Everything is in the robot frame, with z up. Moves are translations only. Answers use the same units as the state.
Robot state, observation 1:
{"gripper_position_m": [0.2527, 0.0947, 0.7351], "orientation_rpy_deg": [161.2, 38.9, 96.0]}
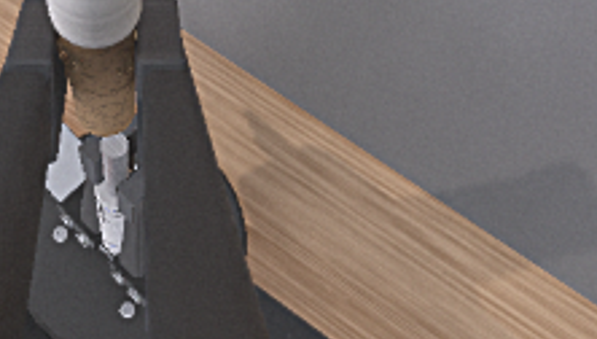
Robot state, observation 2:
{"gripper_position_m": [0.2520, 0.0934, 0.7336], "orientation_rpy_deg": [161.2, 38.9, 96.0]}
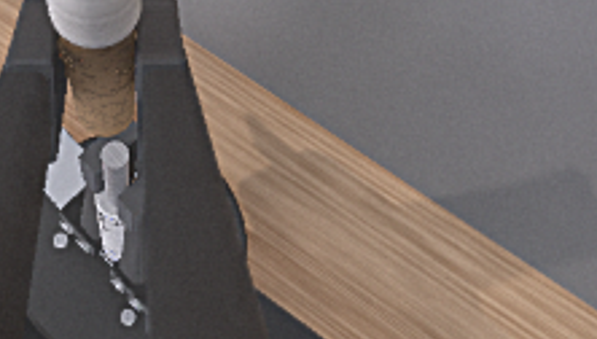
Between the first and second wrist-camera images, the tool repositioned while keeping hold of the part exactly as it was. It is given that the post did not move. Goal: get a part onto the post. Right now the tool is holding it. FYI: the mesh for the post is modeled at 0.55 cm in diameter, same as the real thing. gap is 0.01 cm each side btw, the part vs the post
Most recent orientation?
[161.2, 38.9, 96.0]
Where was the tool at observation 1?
[0.2527, 0.0947, 0.7351]
